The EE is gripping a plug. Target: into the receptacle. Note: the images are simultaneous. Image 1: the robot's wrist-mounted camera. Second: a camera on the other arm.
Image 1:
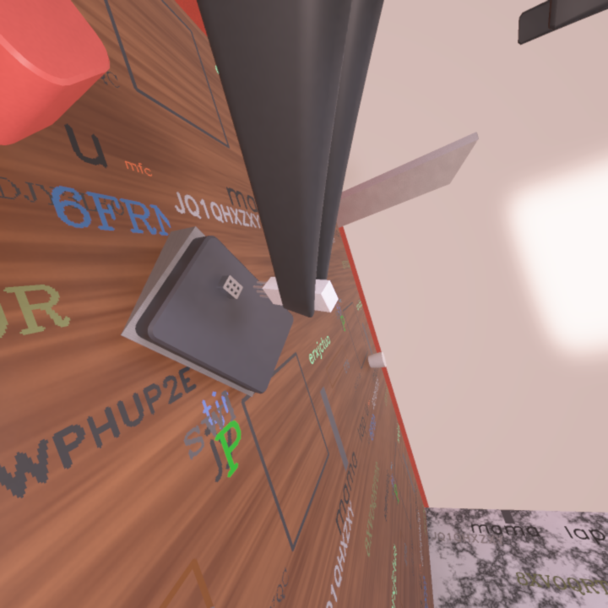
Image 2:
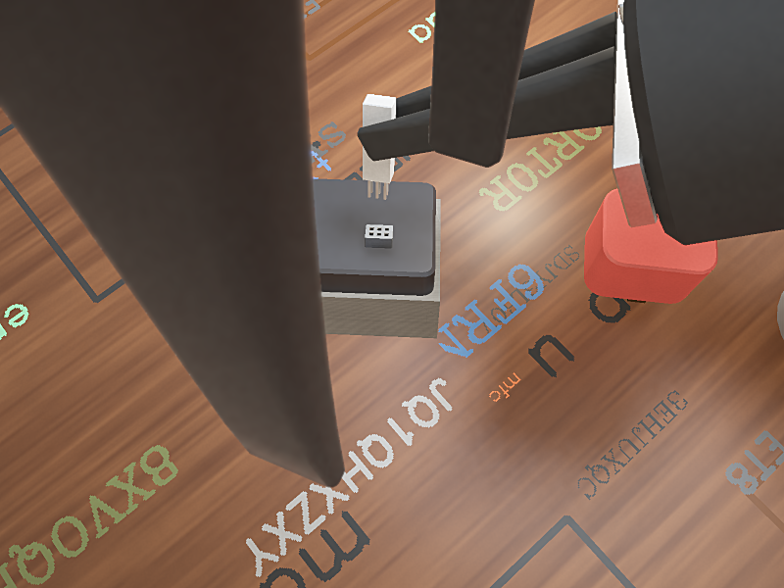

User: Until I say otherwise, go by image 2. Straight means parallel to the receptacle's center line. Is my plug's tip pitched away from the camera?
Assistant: No.
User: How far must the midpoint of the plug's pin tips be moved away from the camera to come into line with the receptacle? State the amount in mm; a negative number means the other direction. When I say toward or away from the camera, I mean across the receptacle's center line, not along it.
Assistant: -0.6
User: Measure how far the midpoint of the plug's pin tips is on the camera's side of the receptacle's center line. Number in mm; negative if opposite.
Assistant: -0.6
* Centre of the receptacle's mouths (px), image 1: (233, 287)
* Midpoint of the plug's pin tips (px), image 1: (258, 289)
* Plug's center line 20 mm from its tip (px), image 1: (298, 293)
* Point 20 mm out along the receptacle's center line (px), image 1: (268, 287)
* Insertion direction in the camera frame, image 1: [-0.83, -0.04, 0.56]
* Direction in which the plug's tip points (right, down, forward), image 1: [-0.79, -0.11, 0.60]
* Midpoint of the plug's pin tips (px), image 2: (378, 195)
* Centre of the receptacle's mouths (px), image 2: (379, 231)
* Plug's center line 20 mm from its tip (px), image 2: (378, 141)
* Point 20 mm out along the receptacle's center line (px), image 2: (378, 184)
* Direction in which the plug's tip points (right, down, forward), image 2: [-0.02, 0.73, 0.68]
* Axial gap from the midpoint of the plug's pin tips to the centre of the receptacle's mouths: 15.1 mm
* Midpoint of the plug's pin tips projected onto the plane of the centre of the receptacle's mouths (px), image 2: (378, 230)
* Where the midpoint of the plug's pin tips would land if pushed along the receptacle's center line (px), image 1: (233, 288)
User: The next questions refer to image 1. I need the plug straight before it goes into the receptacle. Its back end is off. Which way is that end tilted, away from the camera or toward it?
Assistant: Toward the camera.
